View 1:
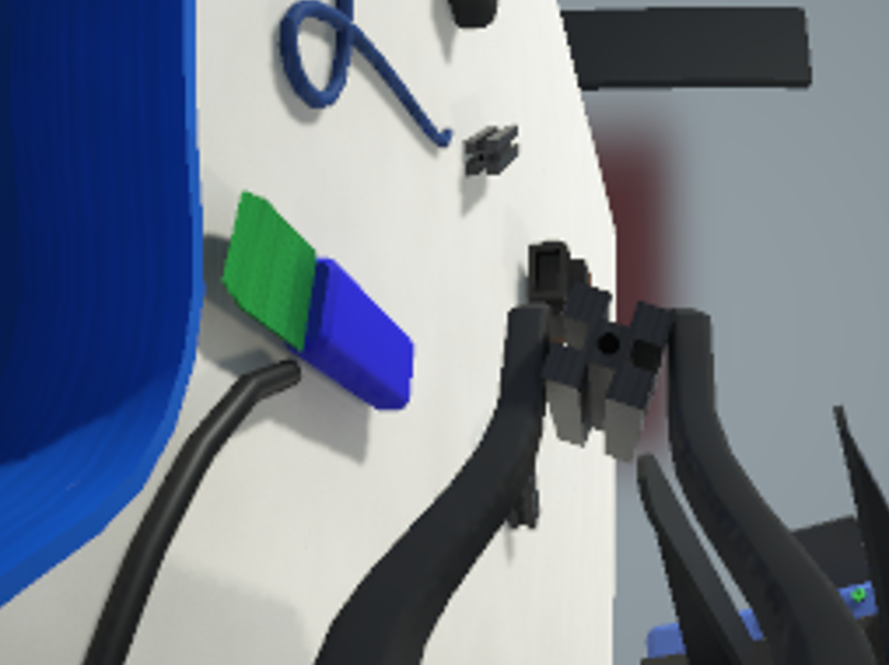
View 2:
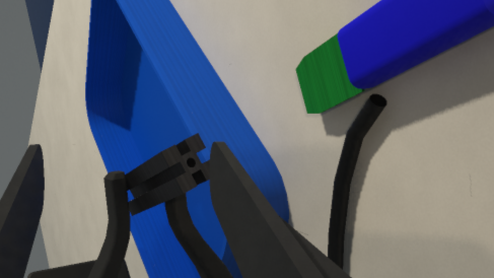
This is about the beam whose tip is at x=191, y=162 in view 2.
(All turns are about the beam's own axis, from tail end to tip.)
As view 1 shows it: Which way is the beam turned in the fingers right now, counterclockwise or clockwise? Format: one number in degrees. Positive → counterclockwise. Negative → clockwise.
-16
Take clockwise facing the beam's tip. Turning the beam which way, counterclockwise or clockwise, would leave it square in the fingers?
Clockwise
